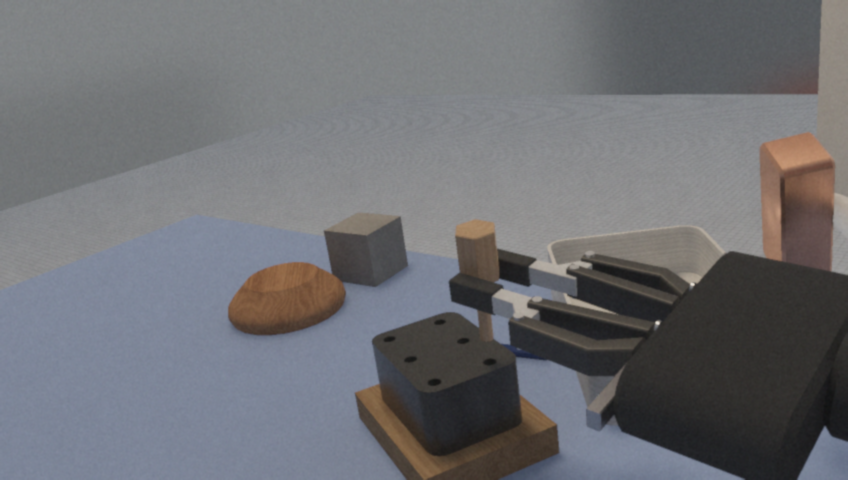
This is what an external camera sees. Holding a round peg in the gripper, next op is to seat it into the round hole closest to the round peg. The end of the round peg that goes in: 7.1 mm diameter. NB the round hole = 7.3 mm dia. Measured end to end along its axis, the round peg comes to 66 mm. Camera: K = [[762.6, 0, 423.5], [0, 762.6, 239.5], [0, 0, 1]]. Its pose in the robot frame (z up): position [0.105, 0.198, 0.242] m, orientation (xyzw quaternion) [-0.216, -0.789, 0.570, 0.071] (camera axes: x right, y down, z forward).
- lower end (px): [487, 339]
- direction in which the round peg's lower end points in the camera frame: [0.13, 0.89, 0.45]
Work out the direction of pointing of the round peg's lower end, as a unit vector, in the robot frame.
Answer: [-0.04, -0.11, -0.99]
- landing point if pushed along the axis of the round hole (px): [489, 361]
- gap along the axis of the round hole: 0.0133 m
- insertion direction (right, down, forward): [0.13, 0.93, 0.34]
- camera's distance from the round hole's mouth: 41.4 cm
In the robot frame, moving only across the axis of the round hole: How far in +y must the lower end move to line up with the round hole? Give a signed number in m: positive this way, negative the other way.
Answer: 0.0000
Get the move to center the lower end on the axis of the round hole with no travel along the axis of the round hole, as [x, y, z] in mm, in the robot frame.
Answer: [0.0, 0.0, 0.0]
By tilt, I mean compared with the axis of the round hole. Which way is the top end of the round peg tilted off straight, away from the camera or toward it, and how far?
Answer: Toward the camera, 7 degrees
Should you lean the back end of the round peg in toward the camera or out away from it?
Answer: away
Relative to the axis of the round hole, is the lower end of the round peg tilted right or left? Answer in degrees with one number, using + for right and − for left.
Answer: 0
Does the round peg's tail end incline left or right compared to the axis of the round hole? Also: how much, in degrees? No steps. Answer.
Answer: 0°
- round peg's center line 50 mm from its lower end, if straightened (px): [476, 252]
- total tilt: 7°
